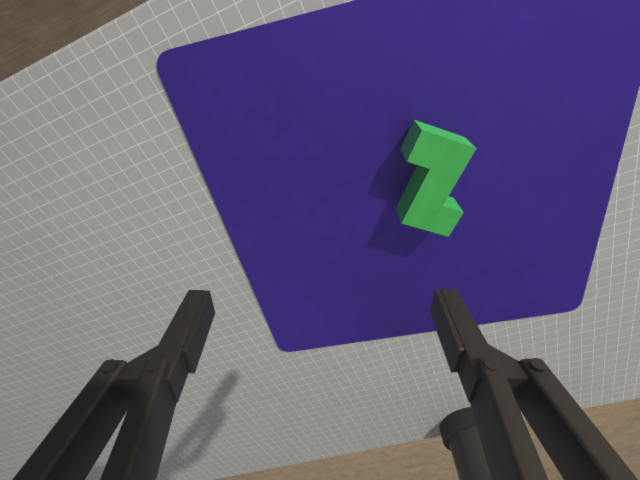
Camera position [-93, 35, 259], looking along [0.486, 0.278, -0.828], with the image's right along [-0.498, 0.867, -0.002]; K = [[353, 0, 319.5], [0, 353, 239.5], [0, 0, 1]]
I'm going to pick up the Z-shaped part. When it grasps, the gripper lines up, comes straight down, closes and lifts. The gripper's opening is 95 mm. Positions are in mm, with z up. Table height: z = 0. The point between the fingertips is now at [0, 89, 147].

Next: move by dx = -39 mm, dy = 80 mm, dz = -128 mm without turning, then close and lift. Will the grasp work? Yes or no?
Yes
